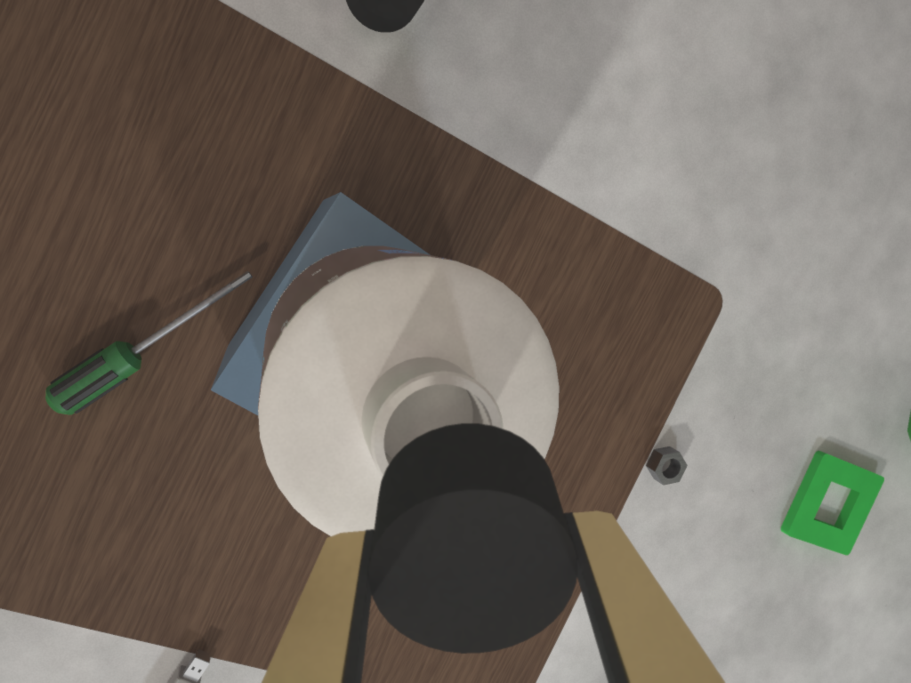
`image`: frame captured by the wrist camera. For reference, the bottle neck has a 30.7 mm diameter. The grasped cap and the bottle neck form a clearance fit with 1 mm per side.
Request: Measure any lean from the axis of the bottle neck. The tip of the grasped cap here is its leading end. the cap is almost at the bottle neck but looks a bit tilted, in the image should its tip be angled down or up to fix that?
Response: its tip should be angled down.
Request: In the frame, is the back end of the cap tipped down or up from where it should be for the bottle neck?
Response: down
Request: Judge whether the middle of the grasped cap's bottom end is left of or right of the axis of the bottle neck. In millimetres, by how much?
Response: Right, 1 mm
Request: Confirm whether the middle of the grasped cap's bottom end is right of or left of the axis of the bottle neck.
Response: Right
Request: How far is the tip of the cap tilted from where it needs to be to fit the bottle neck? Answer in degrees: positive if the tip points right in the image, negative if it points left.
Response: +13°
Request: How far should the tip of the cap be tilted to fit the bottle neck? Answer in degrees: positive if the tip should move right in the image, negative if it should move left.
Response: -13°
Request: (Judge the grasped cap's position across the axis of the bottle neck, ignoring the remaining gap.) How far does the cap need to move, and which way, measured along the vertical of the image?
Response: 7 mm toward the top
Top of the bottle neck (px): (439,438)
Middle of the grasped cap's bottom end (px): (467,499)
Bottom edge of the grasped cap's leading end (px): (466,568)
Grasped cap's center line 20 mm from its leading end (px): (473,571)
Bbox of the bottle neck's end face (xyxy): [374, 375, 501, 500]
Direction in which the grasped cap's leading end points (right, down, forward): [-0.04, -0.38, 0.92]
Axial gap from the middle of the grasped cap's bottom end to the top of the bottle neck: 17 mm
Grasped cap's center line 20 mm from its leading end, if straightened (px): (501,548)
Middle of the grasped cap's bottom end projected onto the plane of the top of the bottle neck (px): (445,467)
